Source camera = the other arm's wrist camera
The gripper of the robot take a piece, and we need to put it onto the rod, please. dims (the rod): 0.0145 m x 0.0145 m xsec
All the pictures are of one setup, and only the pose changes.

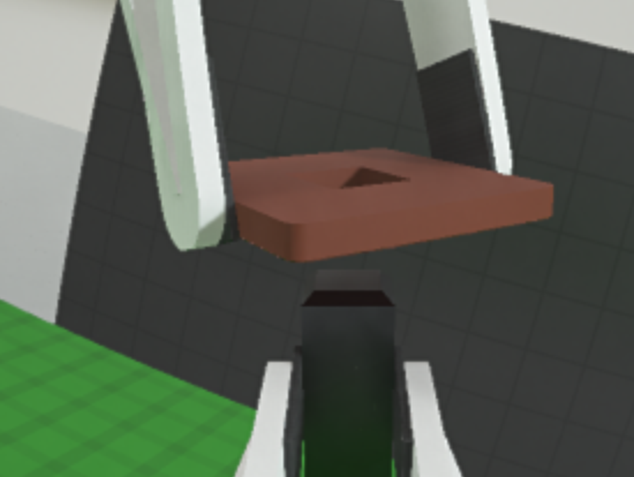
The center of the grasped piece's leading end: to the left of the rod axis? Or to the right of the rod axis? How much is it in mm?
0.0 mm
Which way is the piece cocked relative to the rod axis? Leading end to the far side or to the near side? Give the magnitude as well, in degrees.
0°
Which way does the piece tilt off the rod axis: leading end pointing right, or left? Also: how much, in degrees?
0°
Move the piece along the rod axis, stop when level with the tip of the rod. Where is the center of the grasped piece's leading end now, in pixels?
(348, 273)

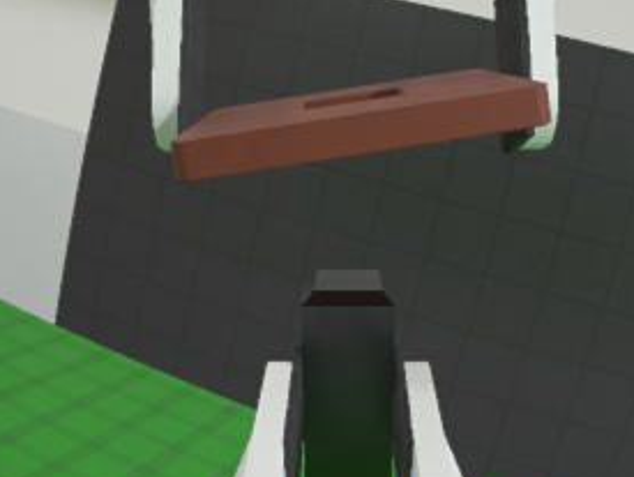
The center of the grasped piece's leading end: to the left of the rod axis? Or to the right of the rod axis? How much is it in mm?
1.5 mm right
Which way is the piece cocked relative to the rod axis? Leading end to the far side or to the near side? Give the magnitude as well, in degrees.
0°
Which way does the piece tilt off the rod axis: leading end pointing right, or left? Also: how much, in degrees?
9° right
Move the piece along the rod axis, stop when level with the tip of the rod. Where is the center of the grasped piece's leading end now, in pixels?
(357, 289)

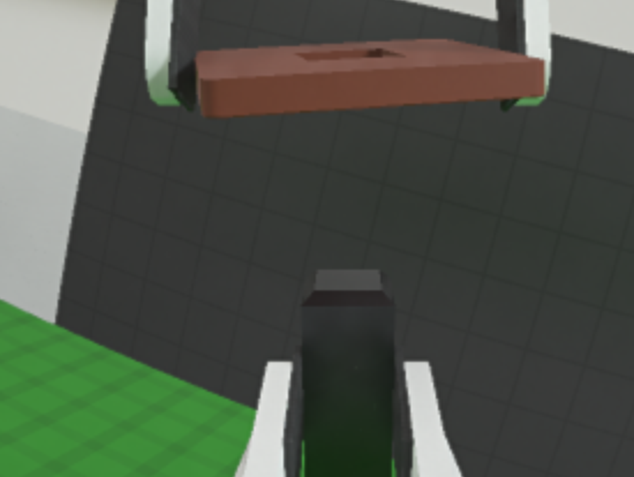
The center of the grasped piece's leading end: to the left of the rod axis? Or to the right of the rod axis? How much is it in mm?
0.0 mm
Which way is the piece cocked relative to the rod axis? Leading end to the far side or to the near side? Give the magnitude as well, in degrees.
3° to the far side
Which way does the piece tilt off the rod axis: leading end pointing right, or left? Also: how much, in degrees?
2° right
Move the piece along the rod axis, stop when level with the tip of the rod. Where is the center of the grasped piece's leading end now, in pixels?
(348, 273)
